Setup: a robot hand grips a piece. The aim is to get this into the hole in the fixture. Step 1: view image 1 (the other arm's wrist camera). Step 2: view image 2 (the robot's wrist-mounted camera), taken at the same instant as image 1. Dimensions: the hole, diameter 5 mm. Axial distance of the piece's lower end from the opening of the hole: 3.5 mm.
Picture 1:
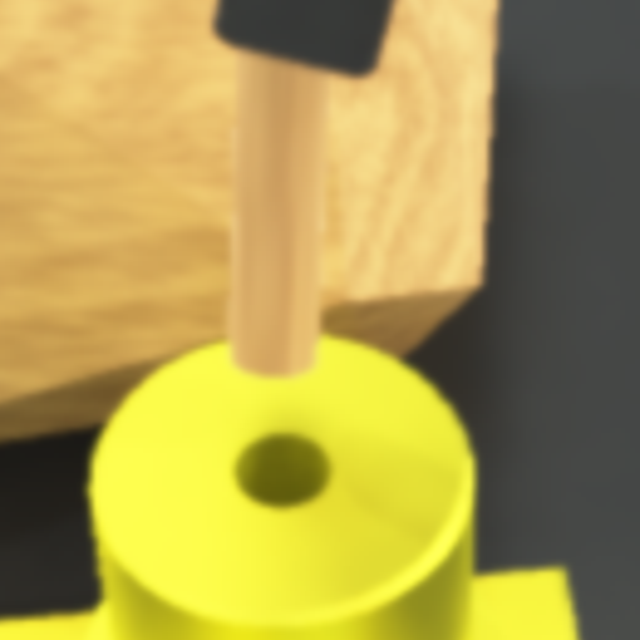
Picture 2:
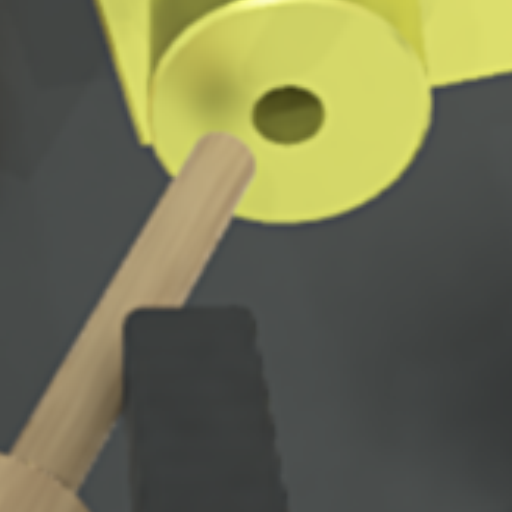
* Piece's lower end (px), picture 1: [273, 358]
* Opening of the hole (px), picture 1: [282, 470]
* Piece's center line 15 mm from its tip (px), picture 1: [283, 77]
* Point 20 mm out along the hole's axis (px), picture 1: [264, 183]
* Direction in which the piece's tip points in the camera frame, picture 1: [-0.06, 0.83, 0.55]
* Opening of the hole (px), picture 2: [288, 115]
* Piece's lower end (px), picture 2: [224, 159]
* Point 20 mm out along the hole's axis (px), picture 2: [296, 318]
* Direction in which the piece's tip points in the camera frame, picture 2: [0.36, -0.67, 0.65]
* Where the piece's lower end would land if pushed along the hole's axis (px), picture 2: [224, 127]
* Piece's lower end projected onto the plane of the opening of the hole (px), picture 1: [276, 404]
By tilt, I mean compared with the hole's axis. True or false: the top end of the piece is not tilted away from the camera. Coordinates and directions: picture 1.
False
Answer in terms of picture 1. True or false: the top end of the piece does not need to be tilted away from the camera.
True
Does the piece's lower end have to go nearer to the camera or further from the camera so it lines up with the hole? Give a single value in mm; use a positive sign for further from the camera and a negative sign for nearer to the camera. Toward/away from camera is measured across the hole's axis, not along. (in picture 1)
-4.3
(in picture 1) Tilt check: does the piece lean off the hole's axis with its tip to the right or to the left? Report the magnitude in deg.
Left, 5°
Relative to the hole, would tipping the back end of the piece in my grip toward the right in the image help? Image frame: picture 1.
No
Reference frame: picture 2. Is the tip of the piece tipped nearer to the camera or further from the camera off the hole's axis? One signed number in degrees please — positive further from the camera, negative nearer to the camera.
2
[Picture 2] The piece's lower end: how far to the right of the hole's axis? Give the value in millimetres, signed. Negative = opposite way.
-4.3
